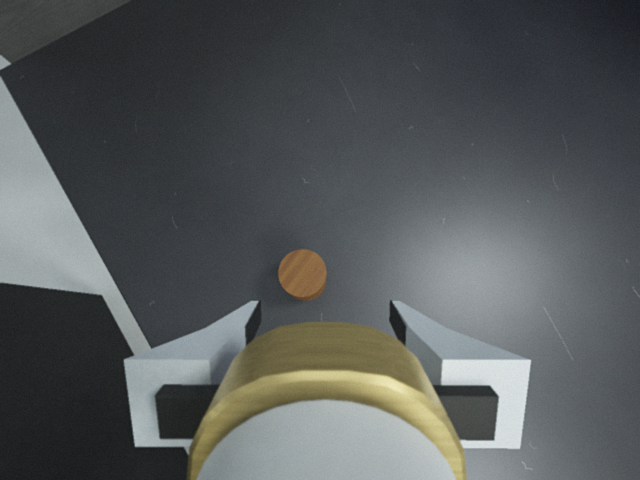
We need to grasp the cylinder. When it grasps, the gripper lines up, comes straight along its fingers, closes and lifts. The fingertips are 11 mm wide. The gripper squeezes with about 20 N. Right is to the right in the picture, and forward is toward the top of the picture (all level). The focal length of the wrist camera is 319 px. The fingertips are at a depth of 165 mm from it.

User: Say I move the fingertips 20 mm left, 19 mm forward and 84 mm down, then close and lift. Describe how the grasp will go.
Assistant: The fingers miss it, and close on air.

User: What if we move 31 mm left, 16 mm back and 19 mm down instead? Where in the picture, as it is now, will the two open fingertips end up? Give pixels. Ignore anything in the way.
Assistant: (212, 340) and (328, 341)

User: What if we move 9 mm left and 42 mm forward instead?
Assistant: (247, 232) and (368, 232)

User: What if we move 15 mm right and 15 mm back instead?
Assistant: (290, 341) and (421, 341)

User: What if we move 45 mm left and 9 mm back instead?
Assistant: (173, 328) and (302, 328)
